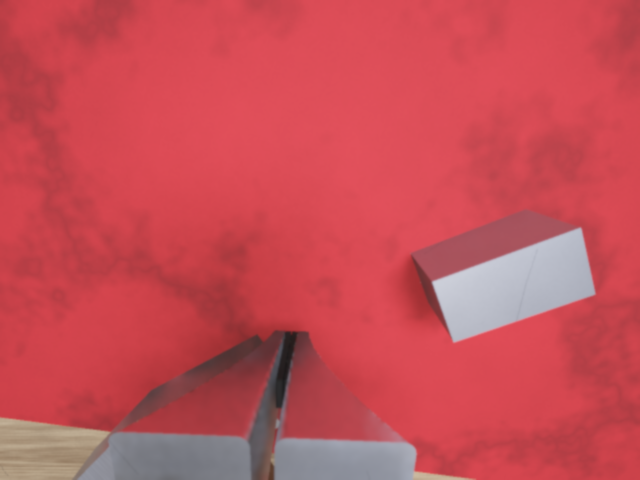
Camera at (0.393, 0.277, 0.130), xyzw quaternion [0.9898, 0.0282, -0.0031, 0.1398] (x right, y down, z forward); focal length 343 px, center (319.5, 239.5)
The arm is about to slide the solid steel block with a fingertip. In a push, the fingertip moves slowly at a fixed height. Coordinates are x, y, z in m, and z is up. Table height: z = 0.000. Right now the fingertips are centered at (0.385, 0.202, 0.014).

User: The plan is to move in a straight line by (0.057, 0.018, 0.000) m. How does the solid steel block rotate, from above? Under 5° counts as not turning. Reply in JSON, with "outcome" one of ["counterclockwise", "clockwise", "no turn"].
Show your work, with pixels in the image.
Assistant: The push goes from (291, 342) to (446, 307).
In the image, it goes mostly right.
The center of mass is at (492, 271).
The push's line passes below the center of mass.
Pushing right, below the center of mass, turns it counterclockwise.
Answer: {"outcome": "counterclockwise"}

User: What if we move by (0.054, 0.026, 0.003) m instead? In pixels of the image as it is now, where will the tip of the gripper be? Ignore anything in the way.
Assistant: (446, 293)

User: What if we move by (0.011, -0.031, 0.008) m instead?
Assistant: (316, 426)

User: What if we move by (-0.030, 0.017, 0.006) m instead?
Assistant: (205, 305)

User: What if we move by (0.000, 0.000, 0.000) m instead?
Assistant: (292, 342)
